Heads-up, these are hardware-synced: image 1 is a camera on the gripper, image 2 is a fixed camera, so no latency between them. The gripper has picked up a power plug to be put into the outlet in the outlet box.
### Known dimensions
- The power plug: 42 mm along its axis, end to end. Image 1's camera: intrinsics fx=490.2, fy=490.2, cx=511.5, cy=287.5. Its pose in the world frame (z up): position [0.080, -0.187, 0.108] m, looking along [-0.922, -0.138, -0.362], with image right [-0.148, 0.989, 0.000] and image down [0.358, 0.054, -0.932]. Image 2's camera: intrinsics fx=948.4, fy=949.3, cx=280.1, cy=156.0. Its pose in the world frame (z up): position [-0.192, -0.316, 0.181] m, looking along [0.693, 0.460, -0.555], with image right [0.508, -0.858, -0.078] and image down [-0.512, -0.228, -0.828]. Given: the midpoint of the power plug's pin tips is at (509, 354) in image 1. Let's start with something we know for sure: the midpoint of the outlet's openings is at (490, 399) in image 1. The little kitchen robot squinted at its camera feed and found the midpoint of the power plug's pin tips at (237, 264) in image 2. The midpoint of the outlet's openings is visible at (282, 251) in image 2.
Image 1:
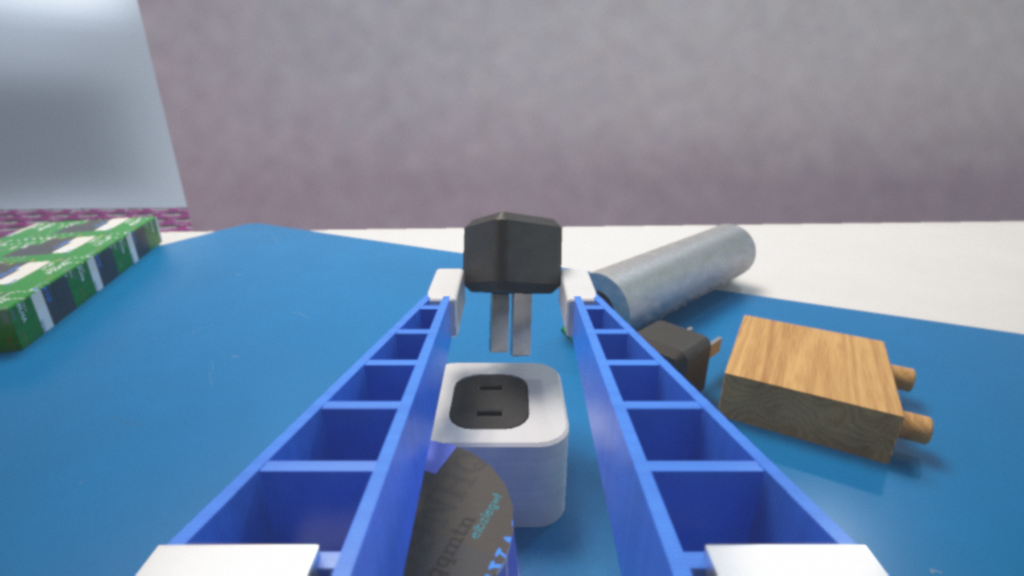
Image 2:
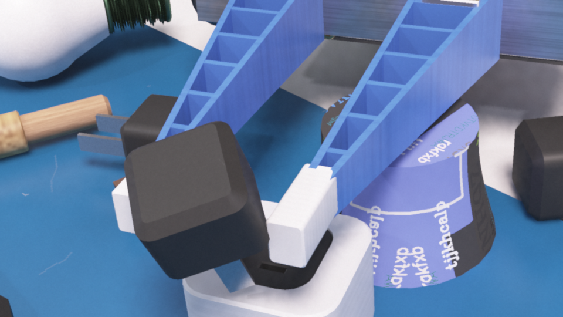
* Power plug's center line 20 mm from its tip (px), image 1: (510, 289)
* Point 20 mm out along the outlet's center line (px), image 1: (489, 336)
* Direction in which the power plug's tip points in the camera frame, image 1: [-0.03, 1.00, -0.04]
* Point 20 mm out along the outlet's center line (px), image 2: (276, 187)
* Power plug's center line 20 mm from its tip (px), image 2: (211, 223)
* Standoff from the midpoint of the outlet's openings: 6.5 mm
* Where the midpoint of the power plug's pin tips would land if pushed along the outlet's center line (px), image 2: (239, 284)
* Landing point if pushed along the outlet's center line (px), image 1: (509, 372)

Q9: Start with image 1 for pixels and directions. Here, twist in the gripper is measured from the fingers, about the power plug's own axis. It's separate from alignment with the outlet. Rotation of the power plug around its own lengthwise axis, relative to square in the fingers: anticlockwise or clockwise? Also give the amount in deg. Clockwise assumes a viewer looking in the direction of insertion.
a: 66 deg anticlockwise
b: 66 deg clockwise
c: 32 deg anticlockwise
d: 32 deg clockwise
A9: c

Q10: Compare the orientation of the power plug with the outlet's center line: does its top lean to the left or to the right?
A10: Right

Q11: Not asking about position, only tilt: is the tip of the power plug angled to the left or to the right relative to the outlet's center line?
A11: Left

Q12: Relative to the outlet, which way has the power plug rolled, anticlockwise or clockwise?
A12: Anticlockwise

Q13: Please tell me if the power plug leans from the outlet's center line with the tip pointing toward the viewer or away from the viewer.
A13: Toward

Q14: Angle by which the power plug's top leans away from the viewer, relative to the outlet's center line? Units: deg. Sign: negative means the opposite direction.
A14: 24

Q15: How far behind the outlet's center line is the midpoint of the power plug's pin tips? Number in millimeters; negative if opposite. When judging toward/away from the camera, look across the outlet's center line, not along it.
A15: 14.6
